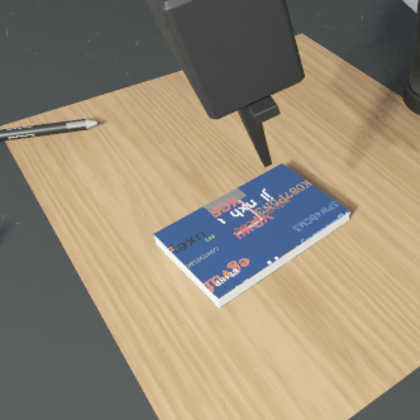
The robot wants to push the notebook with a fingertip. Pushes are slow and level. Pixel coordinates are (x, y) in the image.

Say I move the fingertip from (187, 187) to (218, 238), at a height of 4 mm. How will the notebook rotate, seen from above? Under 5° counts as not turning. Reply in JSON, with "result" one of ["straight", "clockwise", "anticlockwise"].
{"result": "anticlockwise"}
